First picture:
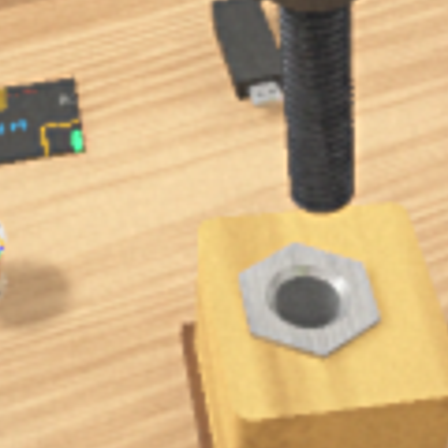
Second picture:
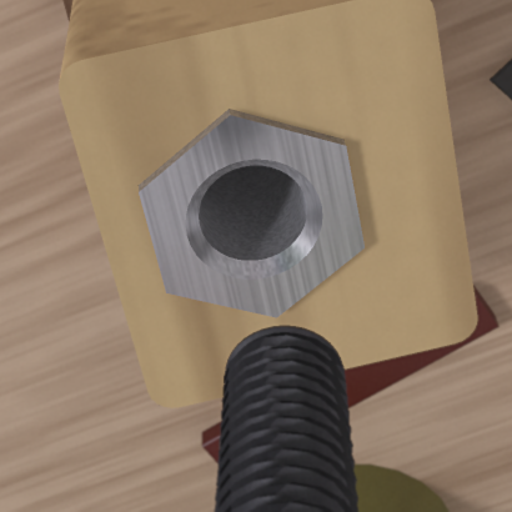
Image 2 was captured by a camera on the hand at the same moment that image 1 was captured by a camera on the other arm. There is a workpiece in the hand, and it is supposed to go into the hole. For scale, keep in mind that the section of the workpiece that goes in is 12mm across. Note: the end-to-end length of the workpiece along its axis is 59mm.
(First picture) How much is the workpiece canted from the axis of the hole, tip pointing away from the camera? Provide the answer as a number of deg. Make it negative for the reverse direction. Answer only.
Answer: 0
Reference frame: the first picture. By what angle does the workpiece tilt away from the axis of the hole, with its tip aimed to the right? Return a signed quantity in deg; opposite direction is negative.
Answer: 7
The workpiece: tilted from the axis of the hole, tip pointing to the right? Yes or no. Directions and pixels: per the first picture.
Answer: yes
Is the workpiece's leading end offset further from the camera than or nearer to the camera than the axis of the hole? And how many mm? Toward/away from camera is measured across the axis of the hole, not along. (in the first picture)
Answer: 0 mm
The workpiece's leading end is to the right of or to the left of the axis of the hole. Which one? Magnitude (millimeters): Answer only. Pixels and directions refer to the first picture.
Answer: 0 mm
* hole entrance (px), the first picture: [308, 296]
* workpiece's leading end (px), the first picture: [322, 192]
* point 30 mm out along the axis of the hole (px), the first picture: [322, 188]
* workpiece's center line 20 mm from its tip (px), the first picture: [318, 108]
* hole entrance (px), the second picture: [254, 220]
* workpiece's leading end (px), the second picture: [284, 373]
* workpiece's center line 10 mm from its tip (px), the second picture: [285, 445]
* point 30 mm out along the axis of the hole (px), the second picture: [285, 381]
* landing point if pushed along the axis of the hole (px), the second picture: [255, 221]
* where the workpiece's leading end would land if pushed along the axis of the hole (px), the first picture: [309, 296]
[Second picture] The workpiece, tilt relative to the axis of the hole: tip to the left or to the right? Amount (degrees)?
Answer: 6° right
